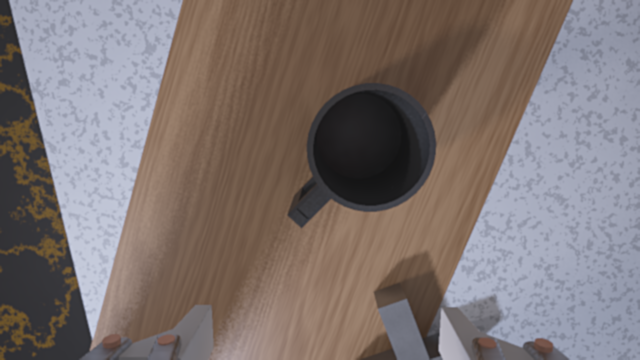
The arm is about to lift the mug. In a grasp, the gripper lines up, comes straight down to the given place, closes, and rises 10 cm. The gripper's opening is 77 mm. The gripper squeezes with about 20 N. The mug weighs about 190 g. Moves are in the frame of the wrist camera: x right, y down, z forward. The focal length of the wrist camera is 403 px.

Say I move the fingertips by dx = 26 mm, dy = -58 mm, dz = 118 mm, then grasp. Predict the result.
It's held firmly, and lifts cleanly.

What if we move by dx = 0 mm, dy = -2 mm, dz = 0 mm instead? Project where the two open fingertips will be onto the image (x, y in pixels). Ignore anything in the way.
(212, 322) and (440, 324)

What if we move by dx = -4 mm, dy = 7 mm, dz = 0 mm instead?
(201, 347) and (428, 349)

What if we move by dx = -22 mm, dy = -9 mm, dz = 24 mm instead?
(173, 282) and (366, 283)

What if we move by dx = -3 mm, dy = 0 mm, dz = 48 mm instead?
(234, 289) and (403, 290)

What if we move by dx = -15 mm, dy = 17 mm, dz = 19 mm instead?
(187, 353) and (386, 355)

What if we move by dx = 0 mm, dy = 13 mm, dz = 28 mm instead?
(230, 333) and (419, 335)

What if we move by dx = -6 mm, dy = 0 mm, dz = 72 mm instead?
(238, 276) and (387, 277)
